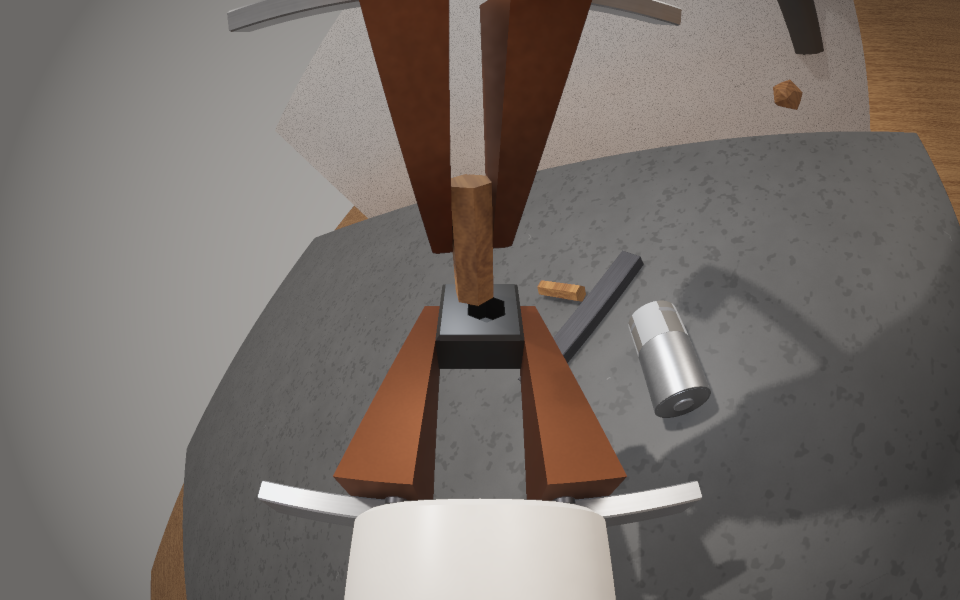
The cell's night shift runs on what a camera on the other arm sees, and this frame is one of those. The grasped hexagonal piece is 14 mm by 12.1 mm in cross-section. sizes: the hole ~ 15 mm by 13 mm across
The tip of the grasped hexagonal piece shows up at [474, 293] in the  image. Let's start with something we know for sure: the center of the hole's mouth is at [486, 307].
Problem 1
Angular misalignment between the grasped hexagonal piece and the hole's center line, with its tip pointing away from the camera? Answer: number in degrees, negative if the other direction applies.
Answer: -2.8
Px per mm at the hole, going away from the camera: 1.9
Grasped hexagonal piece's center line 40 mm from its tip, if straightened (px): [473, 186]
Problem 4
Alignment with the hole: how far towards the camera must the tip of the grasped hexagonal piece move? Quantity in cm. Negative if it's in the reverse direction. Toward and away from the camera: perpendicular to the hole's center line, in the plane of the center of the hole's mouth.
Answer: 0.32
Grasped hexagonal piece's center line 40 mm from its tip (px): [469, 184]
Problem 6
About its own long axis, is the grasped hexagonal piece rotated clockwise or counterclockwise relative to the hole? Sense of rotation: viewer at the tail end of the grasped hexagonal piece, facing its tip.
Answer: Counterclockwise
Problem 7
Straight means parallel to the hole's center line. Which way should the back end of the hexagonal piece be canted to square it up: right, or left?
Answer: It should be canted right.
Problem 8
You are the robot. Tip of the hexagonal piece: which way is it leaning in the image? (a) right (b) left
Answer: a
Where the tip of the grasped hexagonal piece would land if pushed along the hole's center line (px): [474, 302]
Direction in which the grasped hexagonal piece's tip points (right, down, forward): [0.03, 0.80, 0.60]
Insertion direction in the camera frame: [0.00, 0.77, 0.64]
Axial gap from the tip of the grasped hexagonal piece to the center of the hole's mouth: 0.38 cm
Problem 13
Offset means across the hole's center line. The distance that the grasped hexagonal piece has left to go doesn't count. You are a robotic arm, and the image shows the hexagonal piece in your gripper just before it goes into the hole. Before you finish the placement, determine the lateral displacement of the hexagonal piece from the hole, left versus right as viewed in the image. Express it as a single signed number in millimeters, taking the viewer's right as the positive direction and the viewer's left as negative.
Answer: -4.2 mm
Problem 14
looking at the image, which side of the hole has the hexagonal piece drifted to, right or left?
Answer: left
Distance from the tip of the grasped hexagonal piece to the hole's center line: 0.53 cm
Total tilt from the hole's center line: 3.3 deg
